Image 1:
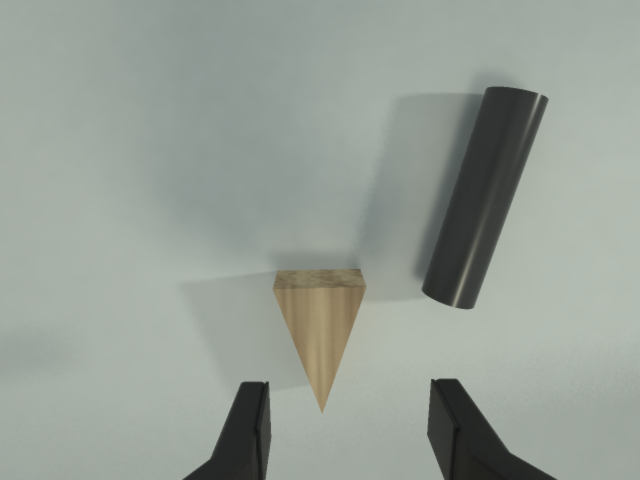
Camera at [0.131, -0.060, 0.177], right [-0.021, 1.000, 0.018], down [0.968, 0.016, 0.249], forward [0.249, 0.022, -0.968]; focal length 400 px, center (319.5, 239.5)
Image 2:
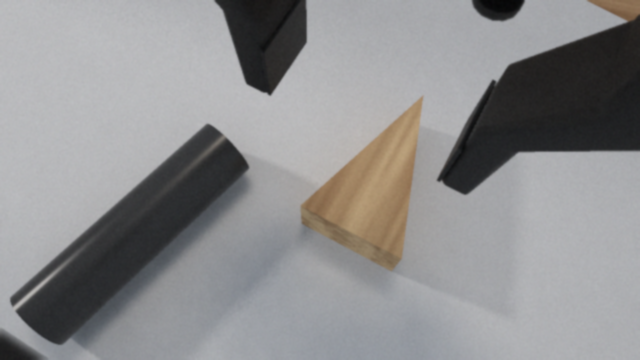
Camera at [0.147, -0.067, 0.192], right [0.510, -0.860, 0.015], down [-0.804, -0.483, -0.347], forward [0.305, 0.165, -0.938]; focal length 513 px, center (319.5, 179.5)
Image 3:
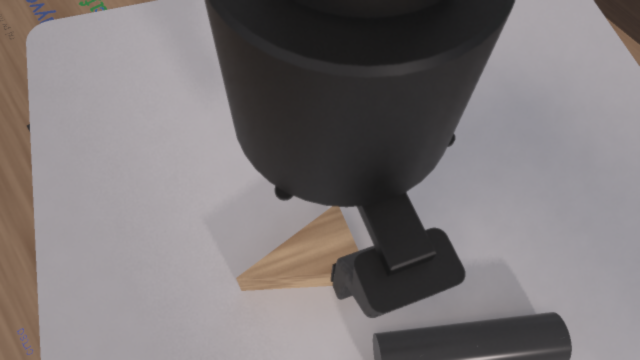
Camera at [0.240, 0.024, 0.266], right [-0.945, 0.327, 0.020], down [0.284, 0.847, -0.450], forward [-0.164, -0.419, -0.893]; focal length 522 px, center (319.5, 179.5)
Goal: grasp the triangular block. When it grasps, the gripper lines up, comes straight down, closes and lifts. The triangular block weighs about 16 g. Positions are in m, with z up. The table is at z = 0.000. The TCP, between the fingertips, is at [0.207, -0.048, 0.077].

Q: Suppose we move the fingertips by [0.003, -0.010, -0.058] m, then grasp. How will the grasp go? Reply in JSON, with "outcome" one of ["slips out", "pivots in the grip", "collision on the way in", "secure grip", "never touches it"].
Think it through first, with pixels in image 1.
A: Open fingertips: [261, 326] and [368, 324]
Their height above the table: 0.019 m
Way in: clear.
The fingers overlap it by 0.004 m from their tips.
Width at the pads: 0.032 m
Once gripped, the pads press on it about 20° from head-on.
Weight: about 16 g
Center of mass: [320, 320], 0.002 m horizontally from the middle of where it's gripped
The pads can hold that.
Answer: {"outcome": "secure grip"}

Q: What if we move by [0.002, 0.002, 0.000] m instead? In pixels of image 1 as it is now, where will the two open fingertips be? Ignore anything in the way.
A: [277, 415] and [435, 412]

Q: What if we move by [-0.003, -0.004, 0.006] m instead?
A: [252, 412] and [420, 409]

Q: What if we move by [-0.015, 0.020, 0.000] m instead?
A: [339, 363] and [502, 361]

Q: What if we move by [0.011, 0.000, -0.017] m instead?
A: [275, 405] and [411, 403]

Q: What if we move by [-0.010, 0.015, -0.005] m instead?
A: [323, 368] and [477, 366]

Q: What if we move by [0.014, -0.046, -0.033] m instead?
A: [156, 384] and [279, 382]
